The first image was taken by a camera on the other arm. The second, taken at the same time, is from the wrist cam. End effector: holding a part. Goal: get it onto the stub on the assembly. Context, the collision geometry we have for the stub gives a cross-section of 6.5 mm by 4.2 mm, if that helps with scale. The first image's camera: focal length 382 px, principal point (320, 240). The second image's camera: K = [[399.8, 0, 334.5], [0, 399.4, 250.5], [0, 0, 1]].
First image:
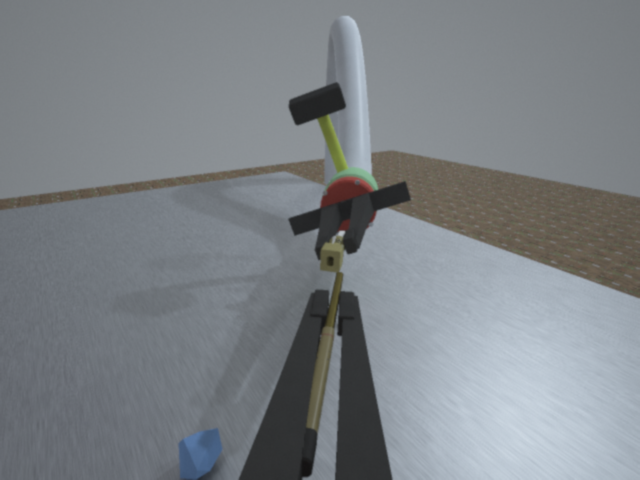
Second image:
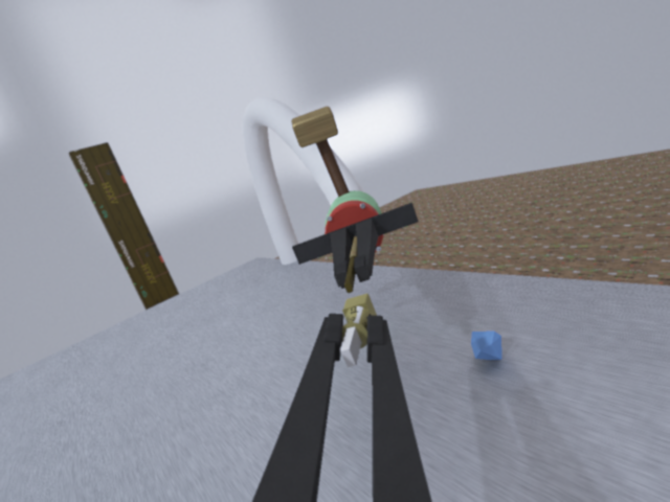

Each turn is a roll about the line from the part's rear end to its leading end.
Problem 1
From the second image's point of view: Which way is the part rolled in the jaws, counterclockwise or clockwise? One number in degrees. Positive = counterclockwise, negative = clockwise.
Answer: +22

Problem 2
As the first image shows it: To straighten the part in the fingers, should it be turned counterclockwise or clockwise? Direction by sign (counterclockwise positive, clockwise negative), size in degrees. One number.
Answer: +22
